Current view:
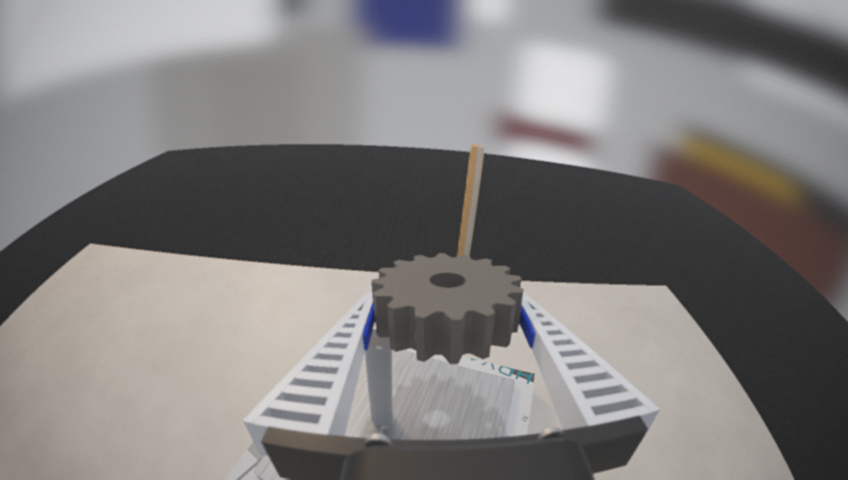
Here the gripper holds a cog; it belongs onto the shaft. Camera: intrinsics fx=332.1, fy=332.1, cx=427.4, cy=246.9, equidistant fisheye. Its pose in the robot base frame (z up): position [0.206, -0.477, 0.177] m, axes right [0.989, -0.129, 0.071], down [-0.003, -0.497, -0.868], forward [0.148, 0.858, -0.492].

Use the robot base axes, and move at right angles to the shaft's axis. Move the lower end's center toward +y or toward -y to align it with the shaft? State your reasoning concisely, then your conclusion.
Move to the right ≈ -28.3 mm, along [0.99, -0.13, 0.00]
Move further from the camera ≈ 1.6 mm, along [0.13, 0.99, 0.00]
y: -28.3 × -0.13 + 1.6 × 0.99 = 5.3 mm
Final answer: +y

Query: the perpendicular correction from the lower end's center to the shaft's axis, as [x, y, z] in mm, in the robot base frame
[-27.9, 5.2, 0.0]

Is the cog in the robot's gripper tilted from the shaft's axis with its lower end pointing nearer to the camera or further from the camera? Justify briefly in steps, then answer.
Lower end at [446, 319]
10 mm back along its center line: [447, 297]
If it were straight, that would be at [449, 300]
The difference has a component of 2.9 px further from the camera
At about 1.6 px/mm, that's 2.9 / 1.6 = 1.8 mm
Its back end leans asin(1.8 / 10) = 10° that way, so its lower end points nearer to the camera
Final answer: Nearer

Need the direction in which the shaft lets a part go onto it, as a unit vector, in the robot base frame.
[0.00, 0.00, -1.00]

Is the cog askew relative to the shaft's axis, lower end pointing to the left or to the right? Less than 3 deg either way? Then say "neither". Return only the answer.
Right

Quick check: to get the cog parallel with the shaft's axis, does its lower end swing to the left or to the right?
Left
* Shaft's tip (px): [377, 338]
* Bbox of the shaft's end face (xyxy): [363, 328, 392, 349]
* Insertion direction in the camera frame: [-0.07, 0.87, 0.49]
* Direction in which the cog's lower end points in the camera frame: [0.00, 0.95, 0.33]
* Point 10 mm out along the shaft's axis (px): [377, 321]
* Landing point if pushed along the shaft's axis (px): [442, 344]
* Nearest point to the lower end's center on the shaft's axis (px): [377, 312]
